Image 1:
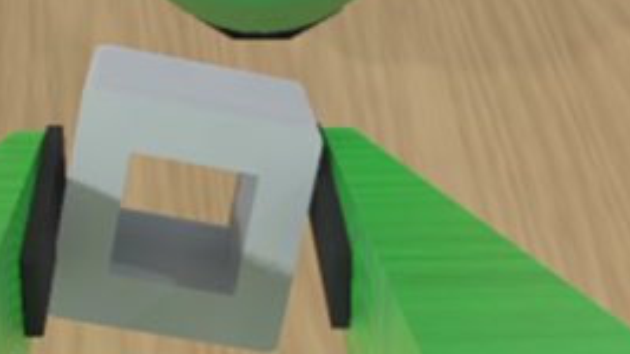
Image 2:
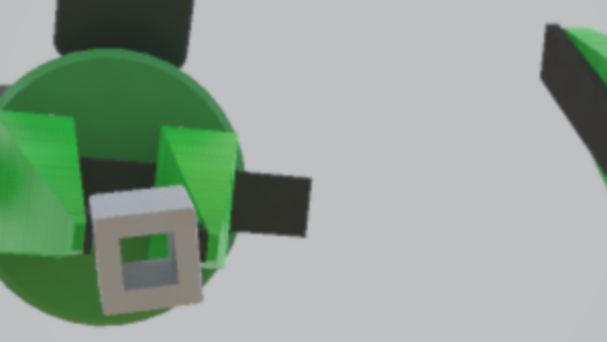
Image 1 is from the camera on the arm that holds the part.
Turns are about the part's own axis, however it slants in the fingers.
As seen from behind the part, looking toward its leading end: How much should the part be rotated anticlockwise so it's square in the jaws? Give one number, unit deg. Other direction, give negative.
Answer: 12
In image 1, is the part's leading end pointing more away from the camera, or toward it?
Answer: away
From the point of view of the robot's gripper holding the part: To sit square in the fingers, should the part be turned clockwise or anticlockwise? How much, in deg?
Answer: anticlockwise, 12°
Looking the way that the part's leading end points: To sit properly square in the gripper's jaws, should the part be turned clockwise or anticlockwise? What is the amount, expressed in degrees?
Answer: anticlockwise, 12°
